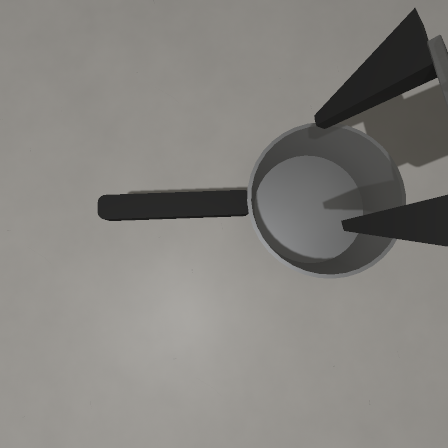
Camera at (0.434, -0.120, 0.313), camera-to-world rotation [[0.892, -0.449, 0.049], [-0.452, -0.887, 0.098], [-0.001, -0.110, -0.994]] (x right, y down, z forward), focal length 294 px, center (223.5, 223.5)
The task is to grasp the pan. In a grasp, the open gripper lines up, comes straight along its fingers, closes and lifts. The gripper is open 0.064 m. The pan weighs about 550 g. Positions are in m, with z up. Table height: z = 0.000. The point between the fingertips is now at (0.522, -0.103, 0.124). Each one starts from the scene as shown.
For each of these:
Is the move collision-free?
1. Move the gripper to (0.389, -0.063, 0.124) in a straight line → Yes.
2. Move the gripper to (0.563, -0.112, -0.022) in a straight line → No.
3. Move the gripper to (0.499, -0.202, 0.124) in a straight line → Yes.
